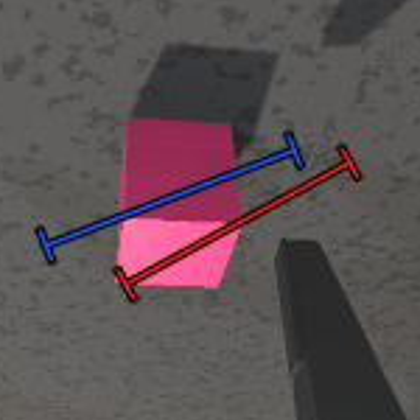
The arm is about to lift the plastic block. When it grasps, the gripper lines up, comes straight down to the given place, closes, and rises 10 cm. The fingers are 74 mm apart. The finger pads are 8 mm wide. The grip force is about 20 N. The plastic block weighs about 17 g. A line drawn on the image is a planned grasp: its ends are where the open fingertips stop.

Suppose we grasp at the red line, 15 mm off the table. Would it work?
No.
